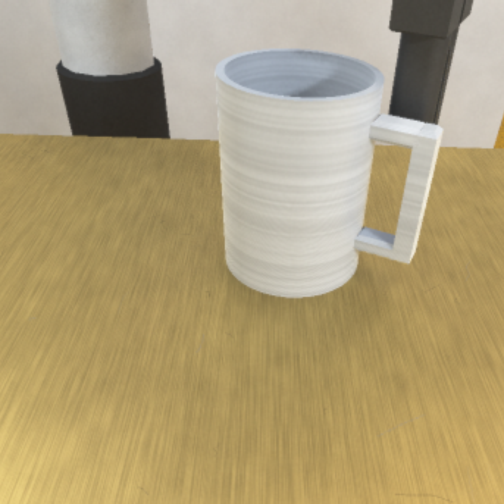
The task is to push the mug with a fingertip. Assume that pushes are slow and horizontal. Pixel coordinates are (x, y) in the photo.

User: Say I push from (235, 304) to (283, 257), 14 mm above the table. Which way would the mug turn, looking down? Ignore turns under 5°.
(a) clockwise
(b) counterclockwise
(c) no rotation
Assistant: c
